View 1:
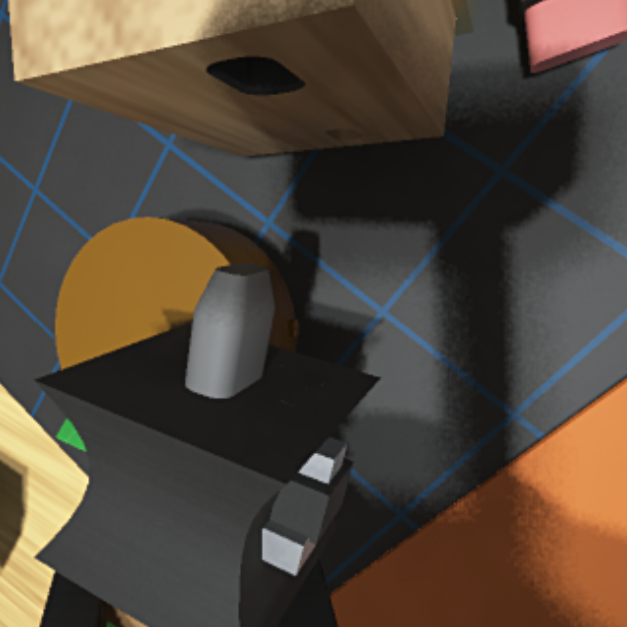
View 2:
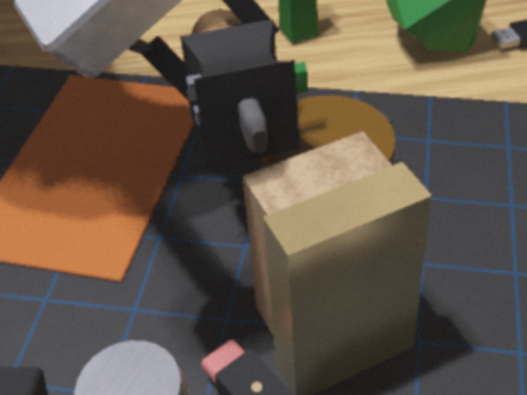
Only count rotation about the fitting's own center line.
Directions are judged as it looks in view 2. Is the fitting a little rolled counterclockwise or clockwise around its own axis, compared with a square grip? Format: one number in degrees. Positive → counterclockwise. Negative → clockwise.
-31.6
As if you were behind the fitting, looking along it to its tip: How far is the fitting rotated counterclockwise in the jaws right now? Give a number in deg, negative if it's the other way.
31.6
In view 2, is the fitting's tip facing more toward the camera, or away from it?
Toward
